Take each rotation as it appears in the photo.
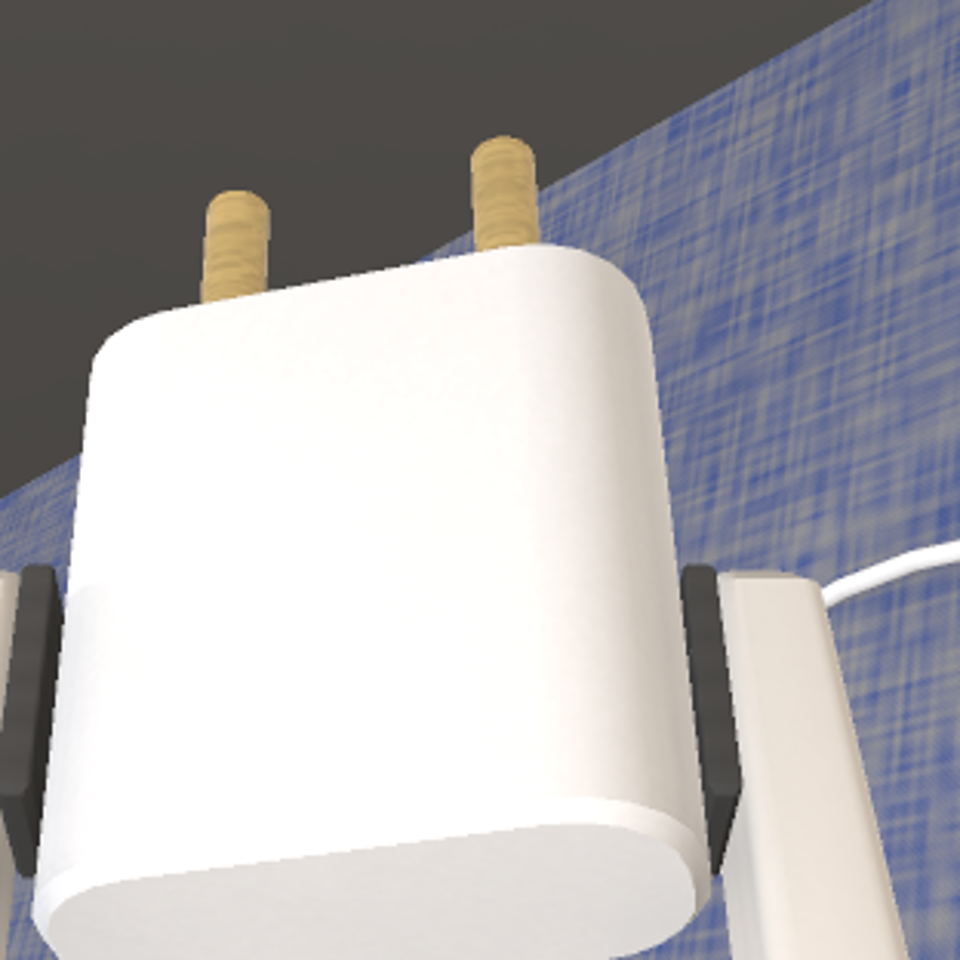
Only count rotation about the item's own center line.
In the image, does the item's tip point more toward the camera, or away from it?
Away

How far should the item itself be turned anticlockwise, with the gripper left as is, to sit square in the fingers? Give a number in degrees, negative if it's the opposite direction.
-15

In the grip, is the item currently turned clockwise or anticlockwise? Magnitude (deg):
15° anticlockwise
